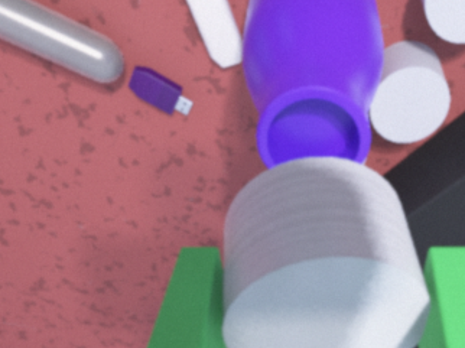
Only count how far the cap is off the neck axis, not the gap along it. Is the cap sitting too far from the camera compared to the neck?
No
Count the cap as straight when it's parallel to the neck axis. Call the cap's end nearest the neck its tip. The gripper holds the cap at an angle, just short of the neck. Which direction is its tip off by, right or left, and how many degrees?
Left, 5 degrees
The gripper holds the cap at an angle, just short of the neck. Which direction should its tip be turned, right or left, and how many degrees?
Right, 5 degrees
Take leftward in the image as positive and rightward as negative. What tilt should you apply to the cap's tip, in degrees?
-5°
